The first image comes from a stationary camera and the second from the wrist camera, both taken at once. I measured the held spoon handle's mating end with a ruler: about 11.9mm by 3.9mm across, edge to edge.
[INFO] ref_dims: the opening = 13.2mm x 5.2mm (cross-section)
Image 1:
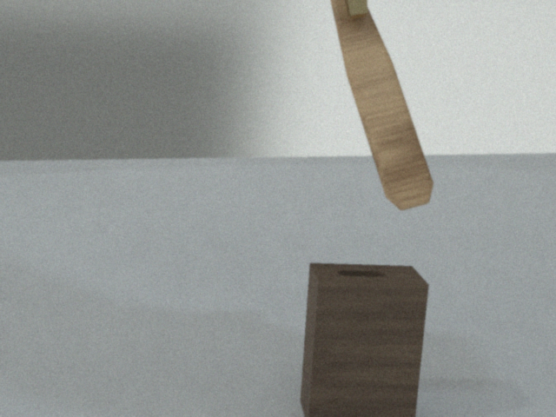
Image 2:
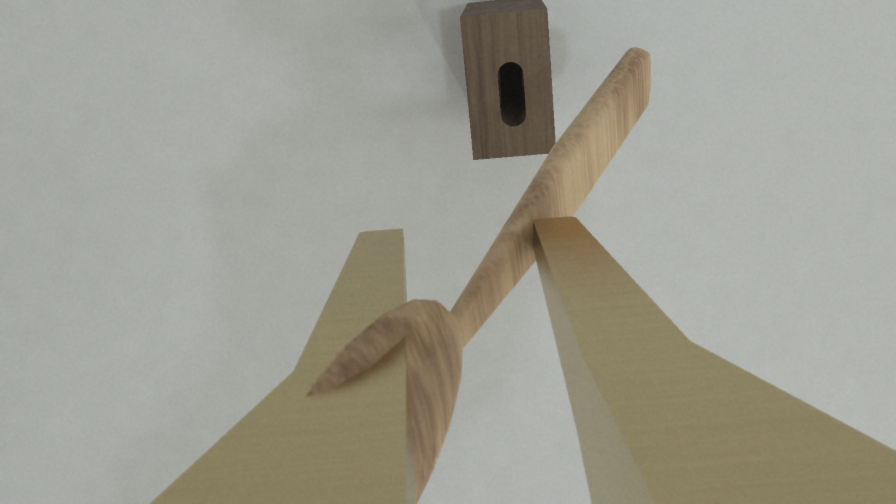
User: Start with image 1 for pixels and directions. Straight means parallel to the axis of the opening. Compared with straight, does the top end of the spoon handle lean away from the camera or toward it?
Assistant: away

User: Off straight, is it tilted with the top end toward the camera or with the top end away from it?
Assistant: Top away

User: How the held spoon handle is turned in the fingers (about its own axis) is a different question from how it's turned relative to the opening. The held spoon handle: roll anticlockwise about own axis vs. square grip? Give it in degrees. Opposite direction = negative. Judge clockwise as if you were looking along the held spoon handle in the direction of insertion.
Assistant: 8

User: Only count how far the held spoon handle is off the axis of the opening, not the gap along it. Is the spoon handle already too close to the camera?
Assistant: Yes

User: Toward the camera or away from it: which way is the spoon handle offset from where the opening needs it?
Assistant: Toward

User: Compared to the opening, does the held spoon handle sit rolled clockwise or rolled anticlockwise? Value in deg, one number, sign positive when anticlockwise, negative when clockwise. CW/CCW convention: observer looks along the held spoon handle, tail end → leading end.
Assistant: -1

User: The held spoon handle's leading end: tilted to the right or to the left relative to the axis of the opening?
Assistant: right
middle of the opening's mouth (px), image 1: (361, 273)
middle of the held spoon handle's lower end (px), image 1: (415, 206)
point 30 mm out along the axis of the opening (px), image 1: (370, 162)
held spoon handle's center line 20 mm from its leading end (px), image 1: (389, 128)
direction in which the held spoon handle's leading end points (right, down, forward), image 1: [0.27, 0.93, -0.23]
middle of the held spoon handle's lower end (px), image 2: (644, 69)
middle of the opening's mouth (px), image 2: (511, 94)
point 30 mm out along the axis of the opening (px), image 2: (513, 124)
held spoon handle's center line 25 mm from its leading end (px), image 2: (592, 141)
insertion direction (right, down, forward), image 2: [0.06, -0.34, 0.94]
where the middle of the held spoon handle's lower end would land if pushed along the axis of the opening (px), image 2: (626, 52)
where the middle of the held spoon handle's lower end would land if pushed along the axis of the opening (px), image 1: (405, 302)
